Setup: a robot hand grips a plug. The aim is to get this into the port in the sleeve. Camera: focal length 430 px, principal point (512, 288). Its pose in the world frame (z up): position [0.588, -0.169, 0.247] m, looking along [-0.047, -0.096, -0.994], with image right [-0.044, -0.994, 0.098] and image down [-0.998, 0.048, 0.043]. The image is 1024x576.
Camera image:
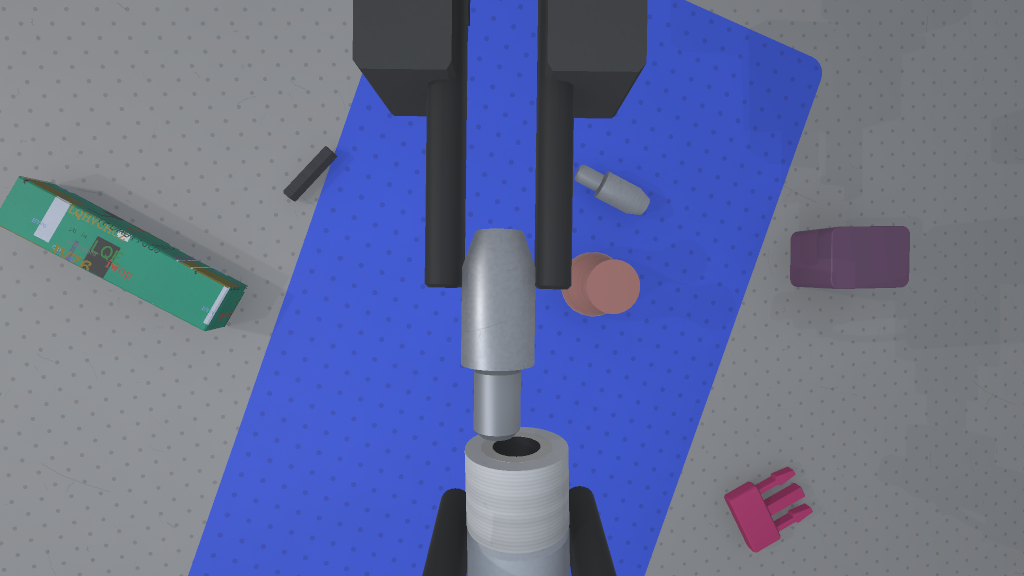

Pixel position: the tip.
(496, 435)

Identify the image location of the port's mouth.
(516, 446)

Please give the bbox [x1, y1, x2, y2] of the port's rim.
[492, 436, 540, 456]

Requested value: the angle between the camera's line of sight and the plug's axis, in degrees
70.7

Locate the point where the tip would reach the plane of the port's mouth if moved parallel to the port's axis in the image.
(497, 449)

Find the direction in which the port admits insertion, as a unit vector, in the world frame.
[-1.00, 0.02, -0.01]

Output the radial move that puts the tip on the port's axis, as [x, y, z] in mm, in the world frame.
[-0.1, -3.9, -0.8]

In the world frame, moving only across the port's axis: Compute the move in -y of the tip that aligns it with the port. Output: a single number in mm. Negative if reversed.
3.9

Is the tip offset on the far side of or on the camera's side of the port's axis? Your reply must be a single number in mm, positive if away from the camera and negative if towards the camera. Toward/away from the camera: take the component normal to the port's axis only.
-1.1

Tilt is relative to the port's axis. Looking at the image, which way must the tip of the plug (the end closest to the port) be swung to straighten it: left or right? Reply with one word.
right

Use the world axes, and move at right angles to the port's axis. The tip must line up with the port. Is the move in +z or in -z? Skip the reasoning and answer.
-z

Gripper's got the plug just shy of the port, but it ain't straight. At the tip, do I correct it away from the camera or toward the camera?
Away
